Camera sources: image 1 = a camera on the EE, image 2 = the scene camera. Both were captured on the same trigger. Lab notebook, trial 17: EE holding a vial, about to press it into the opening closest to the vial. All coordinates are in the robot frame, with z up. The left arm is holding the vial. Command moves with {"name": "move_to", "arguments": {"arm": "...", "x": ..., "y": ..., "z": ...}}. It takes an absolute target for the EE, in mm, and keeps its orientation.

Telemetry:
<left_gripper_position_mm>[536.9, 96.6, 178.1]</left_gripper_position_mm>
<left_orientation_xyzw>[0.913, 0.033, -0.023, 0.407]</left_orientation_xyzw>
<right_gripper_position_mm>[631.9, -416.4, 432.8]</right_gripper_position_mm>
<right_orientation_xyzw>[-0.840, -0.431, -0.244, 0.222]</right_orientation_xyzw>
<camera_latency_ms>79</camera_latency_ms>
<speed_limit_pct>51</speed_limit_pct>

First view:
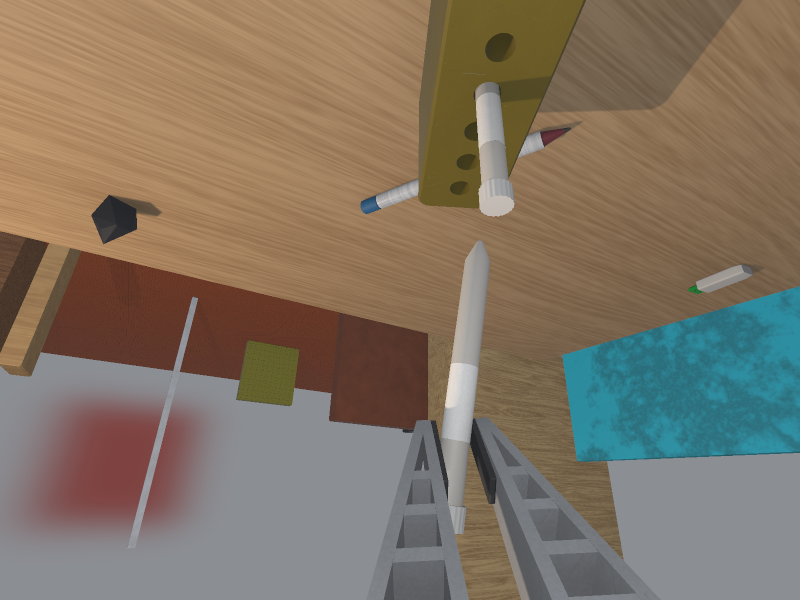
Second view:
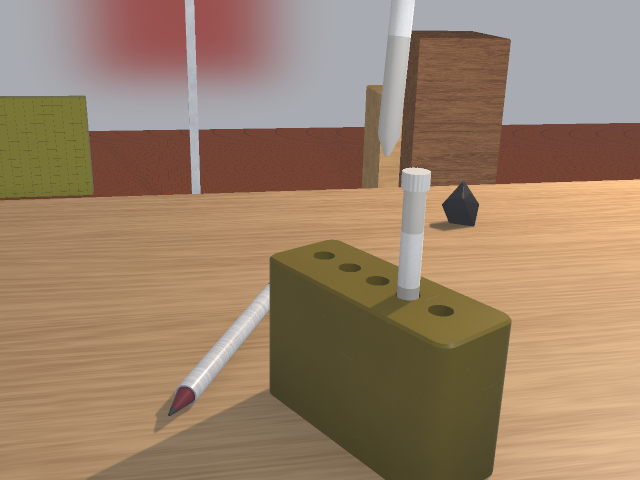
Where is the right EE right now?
[631.9, -416.4, 432.8]
